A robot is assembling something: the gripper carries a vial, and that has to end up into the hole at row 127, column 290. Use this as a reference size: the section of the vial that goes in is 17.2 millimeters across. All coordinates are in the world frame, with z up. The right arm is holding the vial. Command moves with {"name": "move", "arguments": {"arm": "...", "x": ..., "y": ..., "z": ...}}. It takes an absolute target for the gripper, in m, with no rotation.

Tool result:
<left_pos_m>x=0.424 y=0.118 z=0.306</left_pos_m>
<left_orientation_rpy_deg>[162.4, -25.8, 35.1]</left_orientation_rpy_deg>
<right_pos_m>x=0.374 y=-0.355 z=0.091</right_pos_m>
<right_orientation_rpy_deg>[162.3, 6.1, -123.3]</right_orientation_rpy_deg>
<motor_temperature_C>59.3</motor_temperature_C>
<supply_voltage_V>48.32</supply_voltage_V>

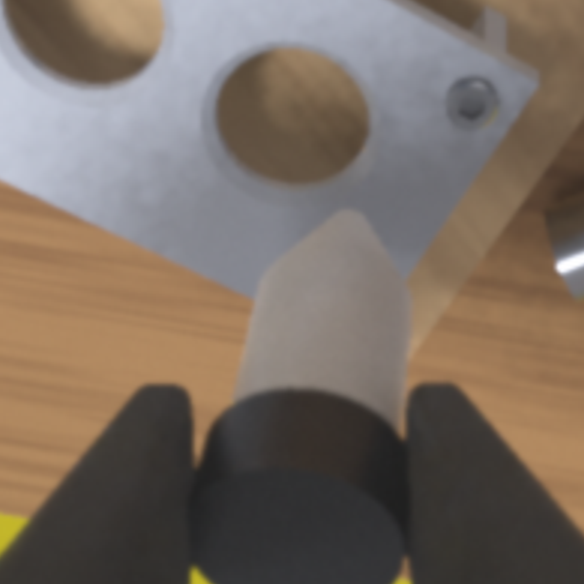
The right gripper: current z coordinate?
0.091

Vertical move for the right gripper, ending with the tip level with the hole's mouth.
{"name": "move", "arguments": {"arm": "right", "x": 0.374, "y": -0.355, "z": 0.083}}
